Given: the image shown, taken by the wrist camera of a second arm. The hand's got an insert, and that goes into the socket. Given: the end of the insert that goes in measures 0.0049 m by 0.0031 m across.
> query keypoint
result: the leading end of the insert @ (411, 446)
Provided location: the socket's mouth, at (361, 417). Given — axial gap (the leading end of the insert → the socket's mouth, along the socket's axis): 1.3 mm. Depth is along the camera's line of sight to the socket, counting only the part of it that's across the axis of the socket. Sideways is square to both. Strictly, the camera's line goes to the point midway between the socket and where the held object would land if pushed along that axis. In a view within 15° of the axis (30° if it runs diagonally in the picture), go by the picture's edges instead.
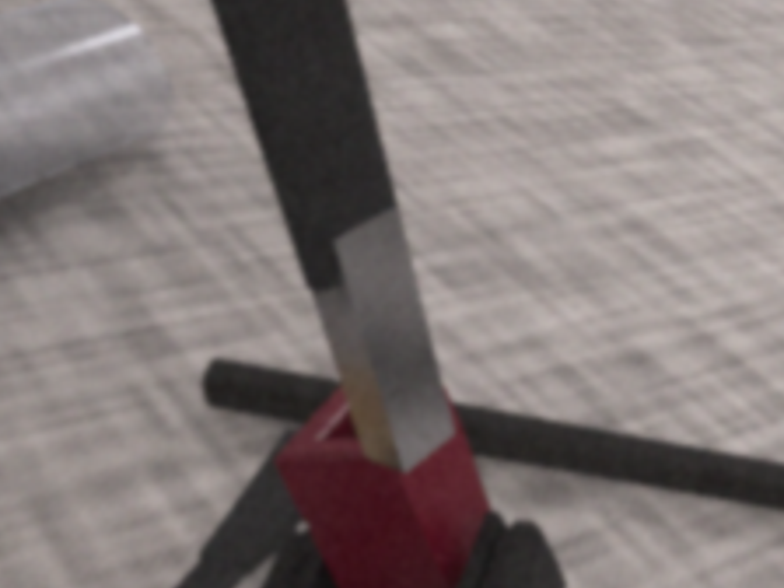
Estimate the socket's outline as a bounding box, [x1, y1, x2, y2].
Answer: [318, 397, 402, 438]
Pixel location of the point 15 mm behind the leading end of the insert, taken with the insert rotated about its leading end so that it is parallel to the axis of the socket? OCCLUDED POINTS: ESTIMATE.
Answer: (320, 226)
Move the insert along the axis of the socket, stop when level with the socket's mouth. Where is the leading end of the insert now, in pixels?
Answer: (418, 461)
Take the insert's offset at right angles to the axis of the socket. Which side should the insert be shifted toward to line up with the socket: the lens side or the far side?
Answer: the far side
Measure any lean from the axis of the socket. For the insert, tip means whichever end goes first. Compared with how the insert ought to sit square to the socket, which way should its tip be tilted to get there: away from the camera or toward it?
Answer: Toward it
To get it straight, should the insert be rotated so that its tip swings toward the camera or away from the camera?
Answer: Toward the camera
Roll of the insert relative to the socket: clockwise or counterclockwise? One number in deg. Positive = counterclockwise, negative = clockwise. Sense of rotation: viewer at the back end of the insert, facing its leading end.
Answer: -21
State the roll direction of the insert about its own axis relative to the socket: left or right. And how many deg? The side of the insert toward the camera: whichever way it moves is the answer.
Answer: left, 21°
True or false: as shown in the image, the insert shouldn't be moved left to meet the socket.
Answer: False
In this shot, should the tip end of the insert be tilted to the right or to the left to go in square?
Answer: It should be tilted to the right.
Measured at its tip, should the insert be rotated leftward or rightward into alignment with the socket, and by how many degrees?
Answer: Rightward, 5°
